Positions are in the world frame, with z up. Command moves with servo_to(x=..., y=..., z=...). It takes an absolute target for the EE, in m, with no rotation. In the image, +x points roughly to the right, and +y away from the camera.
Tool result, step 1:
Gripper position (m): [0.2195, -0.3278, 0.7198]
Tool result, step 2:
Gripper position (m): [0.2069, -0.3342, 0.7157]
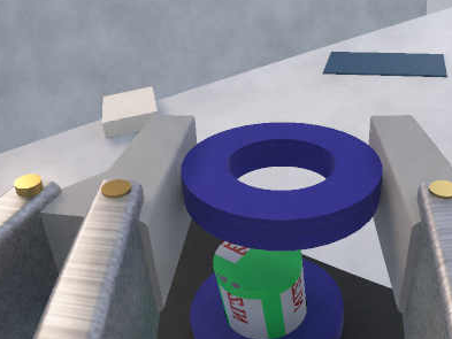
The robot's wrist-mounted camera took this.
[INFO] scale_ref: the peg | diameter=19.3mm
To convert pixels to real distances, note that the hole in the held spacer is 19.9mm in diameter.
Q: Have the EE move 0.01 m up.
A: servo_to(x=0.2069, y=-0.3342, z=0.7257)

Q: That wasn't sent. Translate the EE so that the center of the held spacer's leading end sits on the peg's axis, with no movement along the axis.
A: servo_to(x=0.2000, y=-0.3326, z=0.7157)

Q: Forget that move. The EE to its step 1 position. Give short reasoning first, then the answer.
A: Now at [0.2069, -0.3342, 0.7157]
Move by [0.0126, 0.0064, 0.0041]
x: 0.2069 + 0.0126 = 0.2195
y: -0.3342 + 0.0064 = -0.3278
z: 0.7157 + 0.0041 = 0.7198
Final answer: servo_to(x=0.2195, y=-0.3278, z=0.7198)
